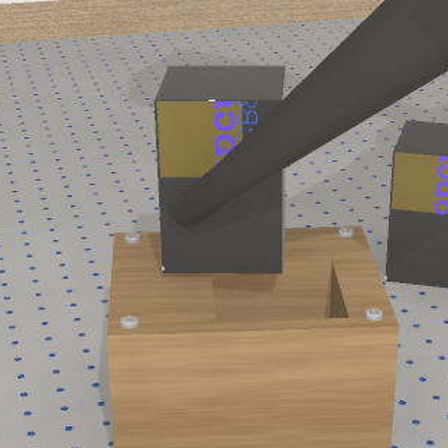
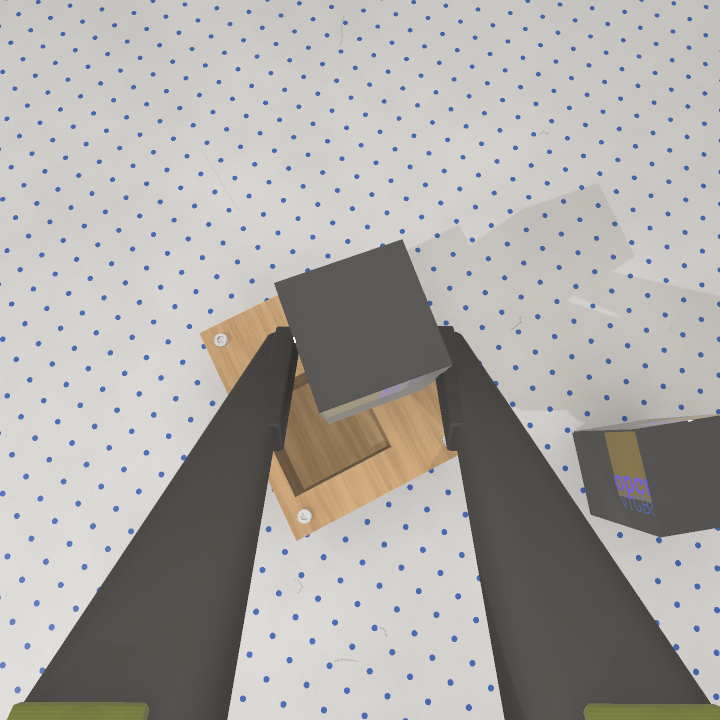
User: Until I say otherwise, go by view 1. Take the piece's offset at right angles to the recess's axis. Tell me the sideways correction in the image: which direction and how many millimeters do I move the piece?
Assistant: Right, 13.7 mm
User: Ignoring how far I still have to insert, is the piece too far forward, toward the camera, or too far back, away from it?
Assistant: It's too far back.
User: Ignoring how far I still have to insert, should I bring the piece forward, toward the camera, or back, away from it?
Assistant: I should bring it forward.
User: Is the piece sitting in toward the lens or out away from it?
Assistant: out
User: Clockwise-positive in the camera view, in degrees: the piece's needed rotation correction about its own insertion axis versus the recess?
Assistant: -7°
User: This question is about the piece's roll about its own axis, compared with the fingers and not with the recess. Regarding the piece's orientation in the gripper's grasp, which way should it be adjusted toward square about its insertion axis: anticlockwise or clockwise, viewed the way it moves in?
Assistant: Clockwise
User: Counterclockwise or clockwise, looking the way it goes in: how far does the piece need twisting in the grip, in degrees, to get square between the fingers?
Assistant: clockwise, 20 degrees
